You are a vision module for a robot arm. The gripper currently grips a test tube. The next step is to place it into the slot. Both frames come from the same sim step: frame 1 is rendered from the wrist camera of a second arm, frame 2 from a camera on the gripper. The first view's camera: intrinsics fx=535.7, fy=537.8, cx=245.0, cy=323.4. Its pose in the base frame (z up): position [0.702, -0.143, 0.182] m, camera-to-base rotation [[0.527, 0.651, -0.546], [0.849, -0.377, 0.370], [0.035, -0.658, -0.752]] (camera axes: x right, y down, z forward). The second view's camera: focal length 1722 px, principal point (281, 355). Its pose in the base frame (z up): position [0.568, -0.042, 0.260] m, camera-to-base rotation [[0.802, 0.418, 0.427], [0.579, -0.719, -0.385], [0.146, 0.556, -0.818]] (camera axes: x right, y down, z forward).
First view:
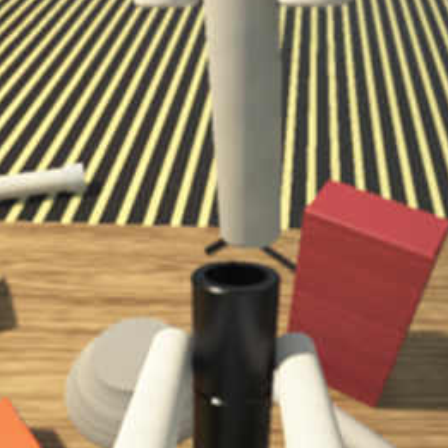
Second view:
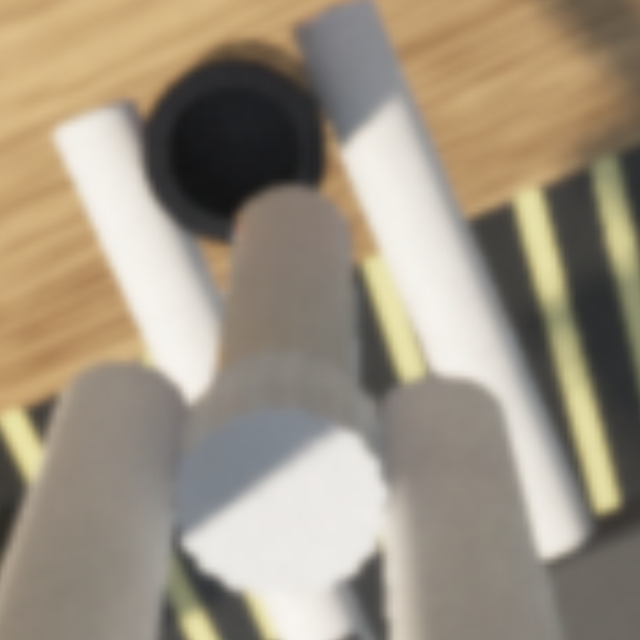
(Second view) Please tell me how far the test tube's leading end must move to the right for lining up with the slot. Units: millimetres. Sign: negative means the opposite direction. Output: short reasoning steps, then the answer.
Tip at (292, 239), slot at (234, 153)
Gap along the axis ≈ 11.2 mm
Pushed straight in, it lands at (292, 223)
Its miss has a component of 58.7 px to the right
Scale that way ≈ 9.64 px/mm
Offset = 58.7 / 9.64 = 6.1 mm
Final answer: -6.1
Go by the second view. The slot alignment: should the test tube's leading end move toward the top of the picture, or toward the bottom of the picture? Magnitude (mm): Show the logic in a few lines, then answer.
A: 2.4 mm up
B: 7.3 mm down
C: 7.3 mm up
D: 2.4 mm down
Tip at (292, 239), slot at (234, 153)
Gap along the axis ≈ 11.2 mm
Pushed straight in, it lands at (292, 223)
Its miss has a component of 69.7 px toward the bottom of the picture
Scale that way ≈ 9.53 px/mm
Offset = 69.7 / 9.53 = 7.3 mm
Final answer: C
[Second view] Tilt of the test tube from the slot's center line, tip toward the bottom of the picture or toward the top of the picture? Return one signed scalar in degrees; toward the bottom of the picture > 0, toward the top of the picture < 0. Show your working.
Tip at (292, 239)
50 mm back along its center line: (281, 463)
If it were straight, that would be at (288, 350)
The difference has a component of 116.0 px toward the bottom of the picture
At about 13.67 px/mm, that's 116.0 / 13.67 = 8.5 mm
Its tail end leans asin(8.5 / 50) = 10° that way, so its tip points toward the top of the picture
Final answer: -10
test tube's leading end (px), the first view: (251, 236)
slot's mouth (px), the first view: (236, 274)
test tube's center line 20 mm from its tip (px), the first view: (247, 129)
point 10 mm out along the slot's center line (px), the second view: (230, 164)
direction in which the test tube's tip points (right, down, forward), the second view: [0.02, -0.38, 0.92]
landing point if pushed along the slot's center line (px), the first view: (249, 291)
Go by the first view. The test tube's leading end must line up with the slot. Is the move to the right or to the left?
left
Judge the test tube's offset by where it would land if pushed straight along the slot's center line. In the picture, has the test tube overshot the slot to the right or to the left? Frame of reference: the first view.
It has overshot to the right.
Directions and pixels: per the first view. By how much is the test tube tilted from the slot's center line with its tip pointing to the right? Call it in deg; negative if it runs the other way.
4
